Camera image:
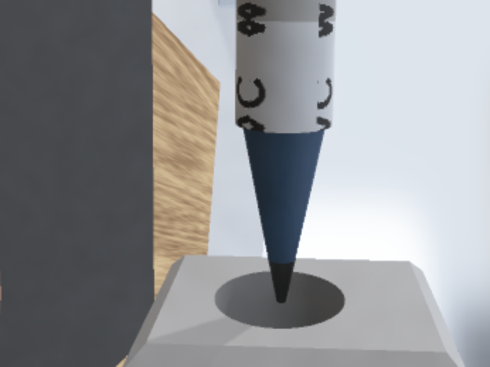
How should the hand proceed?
It's lined up and straight, so slide it straight in.
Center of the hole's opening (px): (279, 297)
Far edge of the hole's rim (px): (280, 270)
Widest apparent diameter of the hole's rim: 131 px
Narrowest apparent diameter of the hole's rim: 57 px
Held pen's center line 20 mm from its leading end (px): (284, 73)
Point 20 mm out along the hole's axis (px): (283, 73)
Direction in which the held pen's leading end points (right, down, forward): [-0.02, 0.99, 0.14]
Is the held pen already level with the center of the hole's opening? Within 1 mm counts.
Yes
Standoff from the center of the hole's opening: 0 mm
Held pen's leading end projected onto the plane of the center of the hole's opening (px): (281, 302)
